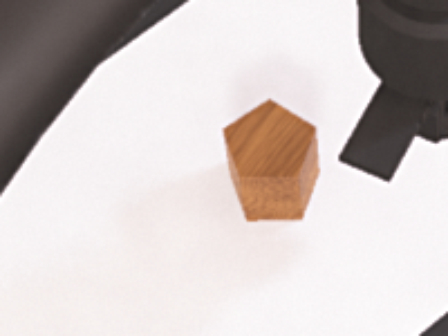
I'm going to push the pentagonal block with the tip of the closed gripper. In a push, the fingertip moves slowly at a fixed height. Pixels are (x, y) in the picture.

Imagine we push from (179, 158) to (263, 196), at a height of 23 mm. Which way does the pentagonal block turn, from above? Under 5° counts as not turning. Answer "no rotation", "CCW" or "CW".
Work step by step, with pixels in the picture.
In the picture, it goes mostly right.
The center of mass is at (272, 164).
The push's line passes below the center of mass.
Pushing right, below the center of mass, turns it counterclockwise.
Answer: CCW
